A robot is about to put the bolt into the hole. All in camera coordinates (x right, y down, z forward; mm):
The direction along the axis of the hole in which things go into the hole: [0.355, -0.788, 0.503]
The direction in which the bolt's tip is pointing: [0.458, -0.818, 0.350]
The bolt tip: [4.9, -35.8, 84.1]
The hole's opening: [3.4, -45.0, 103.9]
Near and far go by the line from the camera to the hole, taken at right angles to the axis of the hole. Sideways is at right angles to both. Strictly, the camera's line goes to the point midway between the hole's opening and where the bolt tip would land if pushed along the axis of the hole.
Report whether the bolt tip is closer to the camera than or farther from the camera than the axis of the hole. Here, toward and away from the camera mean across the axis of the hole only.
Closer
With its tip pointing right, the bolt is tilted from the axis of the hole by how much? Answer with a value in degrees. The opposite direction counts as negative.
3
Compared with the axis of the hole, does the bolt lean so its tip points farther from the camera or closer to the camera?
Closer
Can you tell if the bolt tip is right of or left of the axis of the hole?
Right
